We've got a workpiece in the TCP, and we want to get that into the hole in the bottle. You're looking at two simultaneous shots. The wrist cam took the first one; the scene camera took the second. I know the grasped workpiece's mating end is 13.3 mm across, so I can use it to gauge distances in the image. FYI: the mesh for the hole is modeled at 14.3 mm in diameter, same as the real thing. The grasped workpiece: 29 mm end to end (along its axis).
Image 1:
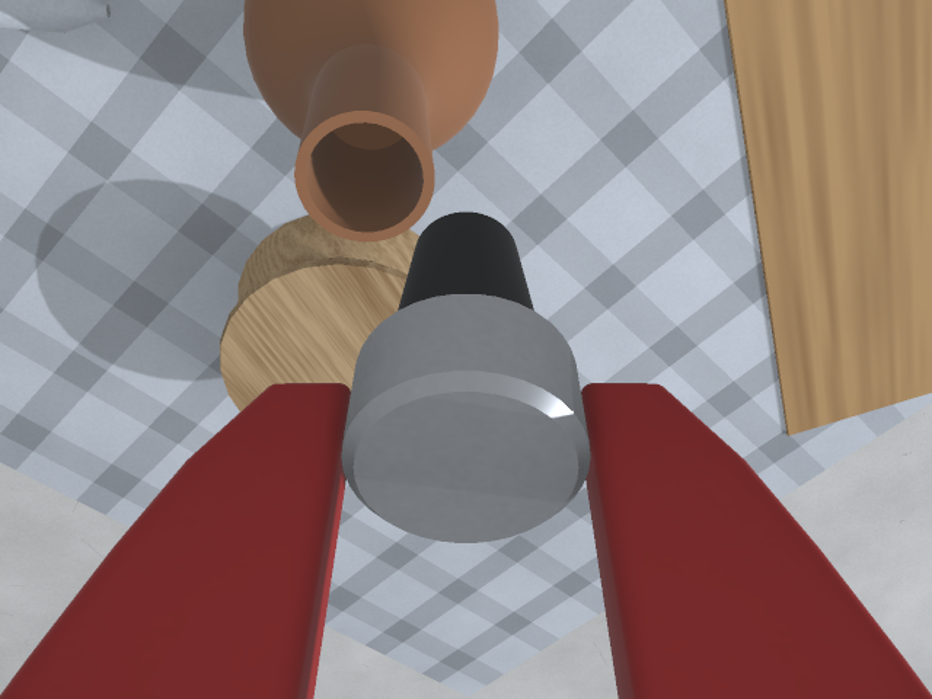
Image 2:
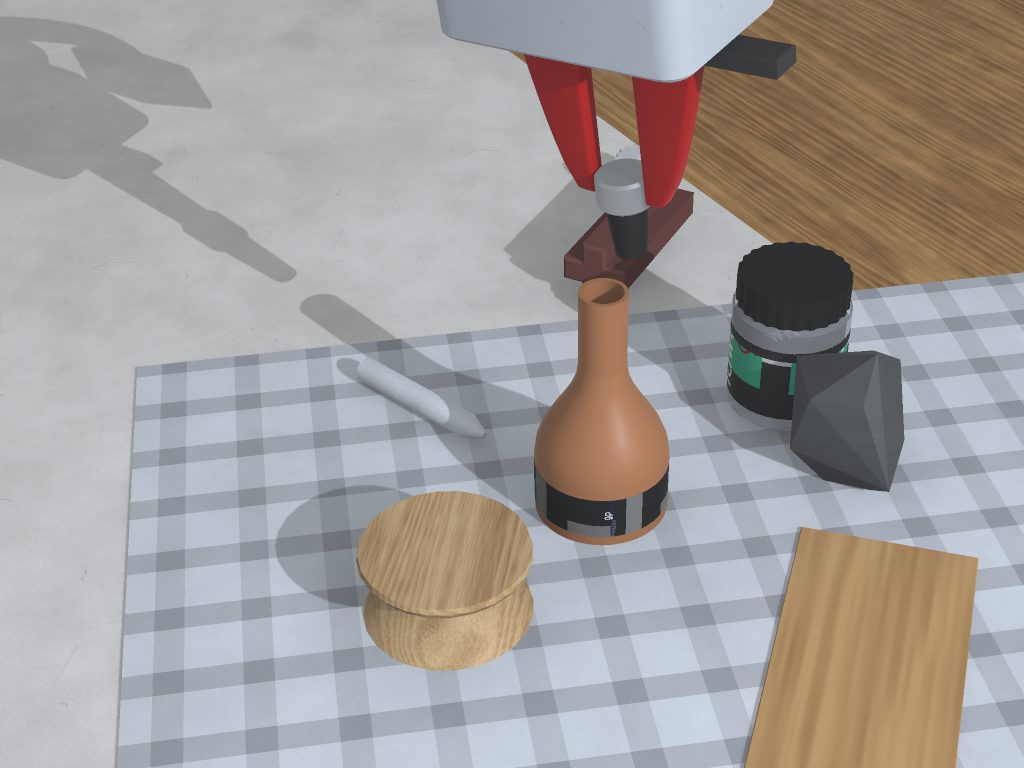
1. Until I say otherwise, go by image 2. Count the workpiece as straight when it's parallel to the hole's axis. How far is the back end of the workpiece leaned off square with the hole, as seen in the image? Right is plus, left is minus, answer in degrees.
-6.3°
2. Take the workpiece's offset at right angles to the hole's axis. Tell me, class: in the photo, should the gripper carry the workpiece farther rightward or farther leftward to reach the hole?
It should carry it farther leftward.
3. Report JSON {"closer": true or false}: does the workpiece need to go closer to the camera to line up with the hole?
{"closer": false}
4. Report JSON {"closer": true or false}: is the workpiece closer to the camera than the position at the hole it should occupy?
{"closer": true}
